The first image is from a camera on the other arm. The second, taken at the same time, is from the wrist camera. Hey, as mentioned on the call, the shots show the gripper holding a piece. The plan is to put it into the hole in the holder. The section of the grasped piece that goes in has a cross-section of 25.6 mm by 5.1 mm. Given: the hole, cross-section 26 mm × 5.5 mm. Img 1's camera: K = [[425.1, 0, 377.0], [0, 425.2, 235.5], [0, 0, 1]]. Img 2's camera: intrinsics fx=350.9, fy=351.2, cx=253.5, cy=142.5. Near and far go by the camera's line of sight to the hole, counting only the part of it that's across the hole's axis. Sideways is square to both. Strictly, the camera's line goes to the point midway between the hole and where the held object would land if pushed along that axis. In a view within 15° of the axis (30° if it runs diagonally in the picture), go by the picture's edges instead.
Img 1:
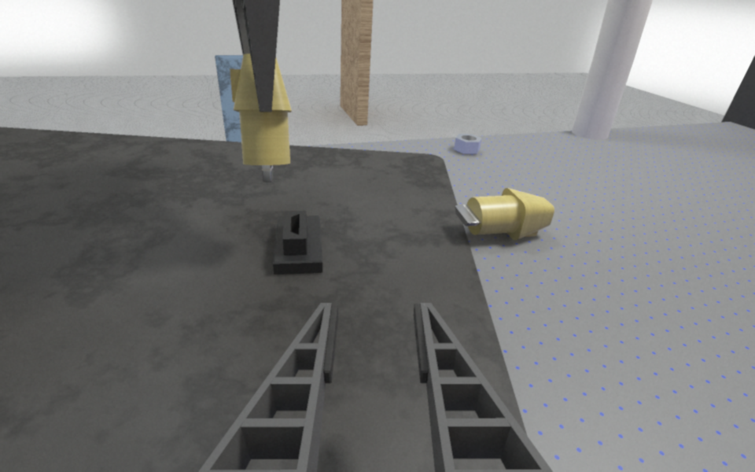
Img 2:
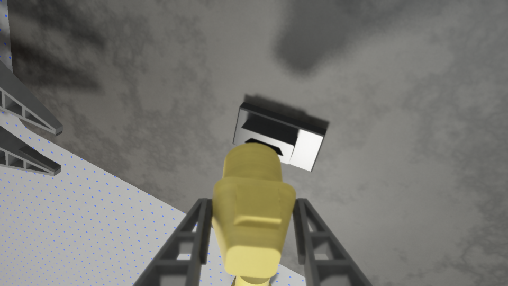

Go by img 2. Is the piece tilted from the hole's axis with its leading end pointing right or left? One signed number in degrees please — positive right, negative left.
-18

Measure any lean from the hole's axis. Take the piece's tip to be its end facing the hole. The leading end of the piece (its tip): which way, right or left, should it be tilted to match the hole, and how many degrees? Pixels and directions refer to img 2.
Right, 18°

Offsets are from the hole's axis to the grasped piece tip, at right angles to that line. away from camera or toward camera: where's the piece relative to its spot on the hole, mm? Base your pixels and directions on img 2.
toward camera, 13.9 mm

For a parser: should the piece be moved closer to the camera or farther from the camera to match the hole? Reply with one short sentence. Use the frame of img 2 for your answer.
It should be moved farther from the camera.

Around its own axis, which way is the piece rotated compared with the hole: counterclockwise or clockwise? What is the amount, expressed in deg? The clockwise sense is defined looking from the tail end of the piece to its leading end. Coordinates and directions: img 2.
counterclockwise, 3°

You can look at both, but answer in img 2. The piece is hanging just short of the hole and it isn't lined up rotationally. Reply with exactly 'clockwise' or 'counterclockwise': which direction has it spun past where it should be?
counterclockwise
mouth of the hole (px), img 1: (295, 224)
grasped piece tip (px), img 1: (268, 180)
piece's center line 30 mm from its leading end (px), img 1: (264, 128)
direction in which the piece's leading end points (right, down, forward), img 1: [0.00, 0.97, 0.24]
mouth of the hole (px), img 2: (264, 146)
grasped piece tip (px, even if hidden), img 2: (252, 153)
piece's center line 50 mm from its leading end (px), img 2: (252, 225)
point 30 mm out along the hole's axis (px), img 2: (248, 173)
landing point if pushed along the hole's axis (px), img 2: (268, 126)
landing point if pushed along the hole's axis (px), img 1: (271, 224)

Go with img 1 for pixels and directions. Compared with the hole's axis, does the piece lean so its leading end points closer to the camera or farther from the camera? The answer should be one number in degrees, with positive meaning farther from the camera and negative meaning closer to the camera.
-19

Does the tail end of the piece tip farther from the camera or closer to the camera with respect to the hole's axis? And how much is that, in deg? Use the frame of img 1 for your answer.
farther, 19°
